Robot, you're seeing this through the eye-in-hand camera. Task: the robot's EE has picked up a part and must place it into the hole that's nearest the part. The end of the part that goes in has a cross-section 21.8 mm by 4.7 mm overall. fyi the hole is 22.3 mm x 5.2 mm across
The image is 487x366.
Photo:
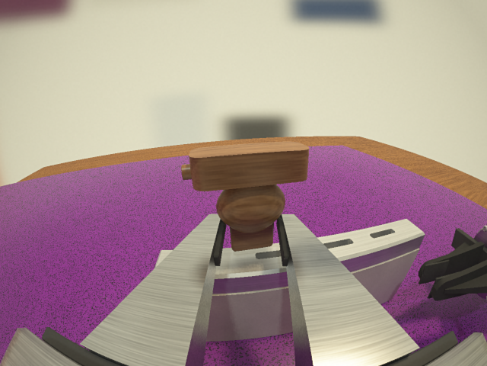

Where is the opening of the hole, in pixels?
(275, 253)

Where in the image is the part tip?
(252, 246)

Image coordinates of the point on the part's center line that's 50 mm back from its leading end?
(250, 151)

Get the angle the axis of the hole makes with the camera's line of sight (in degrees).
49 degrees

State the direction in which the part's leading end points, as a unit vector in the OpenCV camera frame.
[0.04, 0.92, 0.38]

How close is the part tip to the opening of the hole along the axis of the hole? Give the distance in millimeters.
5.3 mm

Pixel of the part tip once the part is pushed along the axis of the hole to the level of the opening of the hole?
(252, 253)

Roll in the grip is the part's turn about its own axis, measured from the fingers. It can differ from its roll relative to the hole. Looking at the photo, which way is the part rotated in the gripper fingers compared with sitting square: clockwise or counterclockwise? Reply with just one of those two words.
counterclockwise

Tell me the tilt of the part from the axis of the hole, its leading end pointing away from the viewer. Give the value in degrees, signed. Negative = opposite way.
1

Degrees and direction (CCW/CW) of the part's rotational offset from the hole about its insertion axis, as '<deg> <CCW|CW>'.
4 CCW

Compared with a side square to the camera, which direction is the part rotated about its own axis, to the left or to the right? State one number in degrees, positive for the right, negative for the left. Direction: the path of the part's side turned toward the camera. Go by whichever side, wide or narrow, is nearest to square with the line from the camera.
11
